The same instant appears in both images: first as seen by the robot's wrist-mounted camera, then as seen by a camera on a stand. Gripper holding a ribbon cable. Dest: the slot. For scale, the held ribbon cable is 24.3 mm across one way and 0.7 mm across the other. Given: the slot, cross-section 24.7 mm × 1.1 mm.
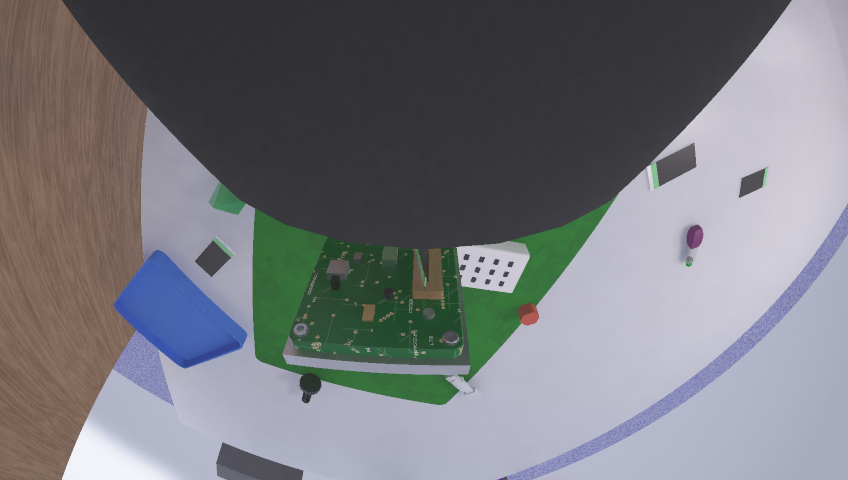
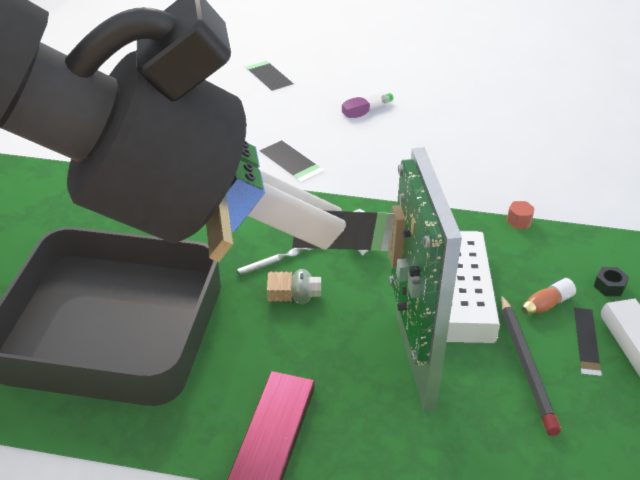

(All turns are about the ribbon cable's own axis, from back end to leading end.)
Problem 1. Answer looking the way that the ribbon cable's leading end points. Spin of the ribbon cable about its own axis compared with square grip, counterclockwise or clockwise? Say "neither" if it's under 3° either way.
counterclockwise

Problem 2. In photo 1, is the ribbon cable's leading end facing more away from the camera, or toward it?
away

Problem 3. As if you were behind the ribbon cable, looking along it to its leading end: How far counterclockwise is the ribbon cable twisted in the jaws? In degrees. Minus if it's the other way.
+11.0

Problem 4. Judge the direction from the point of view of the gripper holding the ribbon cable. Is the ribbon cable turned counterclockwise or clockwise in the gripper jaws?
counterclockwise
